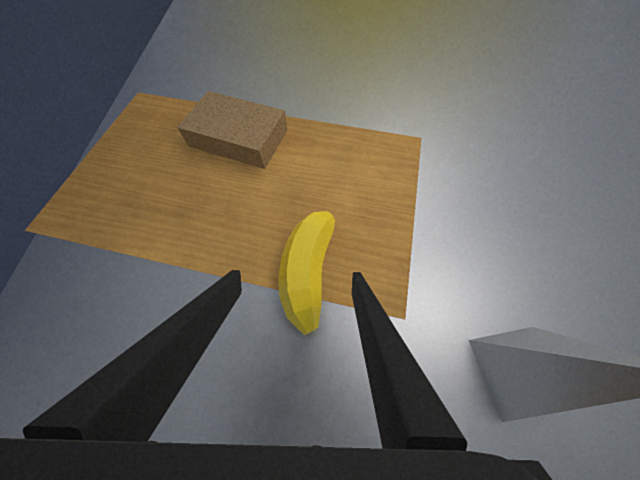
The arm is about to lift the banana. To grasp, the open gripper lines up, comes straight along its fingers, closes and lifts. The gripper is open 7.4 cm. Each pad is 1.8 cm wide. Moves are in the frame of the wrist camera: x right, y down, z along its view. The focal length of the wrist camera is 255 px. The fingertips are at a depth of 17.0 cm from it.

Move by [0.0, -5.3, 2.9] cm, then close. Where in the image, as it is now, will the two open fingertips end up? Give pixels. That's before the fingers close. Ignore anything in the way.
[253, 207] and [347, 209]

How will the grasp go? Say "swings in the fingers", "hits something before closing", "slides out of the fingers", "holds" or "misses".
misses

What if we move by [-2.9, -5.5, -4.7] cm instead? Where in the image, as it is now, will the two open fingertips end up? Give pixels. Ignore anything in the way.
[150, 183] and [303, 185]

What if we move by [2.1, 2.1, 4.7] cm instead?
[282, 296] and [369, 298]

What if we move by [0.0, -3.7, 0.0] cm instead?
[241, 225] and [351, 227]
